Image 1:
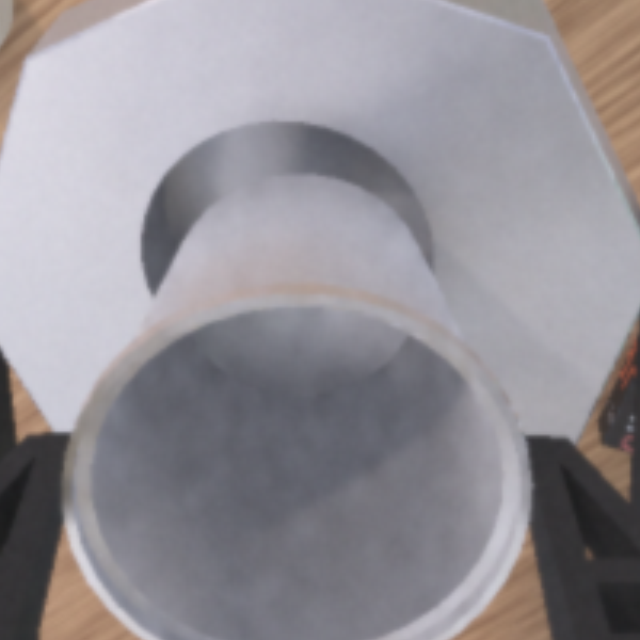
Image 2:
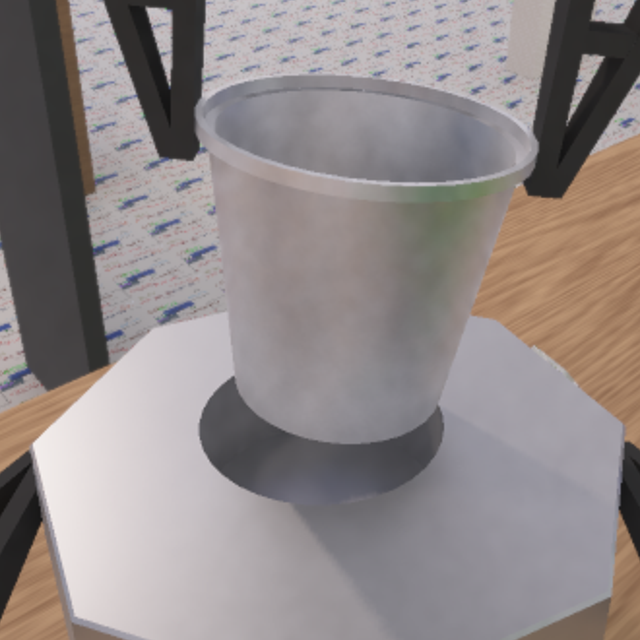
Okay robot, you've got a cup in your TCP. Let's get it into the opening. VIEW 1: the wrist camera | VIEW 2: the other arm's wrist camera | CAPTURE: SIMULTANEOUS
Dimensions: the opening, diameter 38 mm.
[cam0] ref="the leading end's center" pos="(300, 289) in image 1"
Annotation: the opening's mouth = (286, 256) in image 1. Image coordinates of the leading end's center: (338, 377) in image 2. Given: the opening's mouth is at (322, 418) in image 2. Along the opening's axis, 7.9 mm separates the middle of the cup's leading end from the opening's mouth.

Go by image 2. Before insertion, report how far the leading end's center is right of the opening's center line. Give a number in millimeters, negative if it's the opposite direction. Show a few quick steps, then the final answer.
Leading end at (338, 377), opening at (322, 418)
Gap along the axis ≈ 7.9 mm
Pushed straight in, it lands at (338, 419)
Its miss has a component of 16.1 px right
Scale that way ≈ 6.41 px/mm
Offset = 16.1 / 6.41 = 2.5 mm
=> 2.5
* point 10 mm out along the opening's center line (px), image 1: (277, 296)
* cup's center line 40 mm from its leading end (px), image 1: (297, 493)
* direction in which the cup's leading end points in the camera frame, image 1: [-0.02, -0.33, 0.94]
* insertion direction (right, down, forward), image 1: [0.07, -0.34, 0.94]
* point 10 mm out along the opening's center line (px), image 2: (321, 364)
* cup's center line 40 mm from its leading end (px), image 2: (366, 127)
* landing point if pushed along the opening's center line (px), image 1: (305, 258)
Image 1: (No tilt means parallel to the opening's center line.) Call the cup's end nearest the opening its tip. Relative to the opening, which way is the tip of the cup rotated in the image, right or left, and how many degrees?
Left, 5 degrees
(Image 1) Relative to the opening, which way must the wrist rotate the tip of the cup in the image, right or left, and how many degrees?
Right, 5 degrees
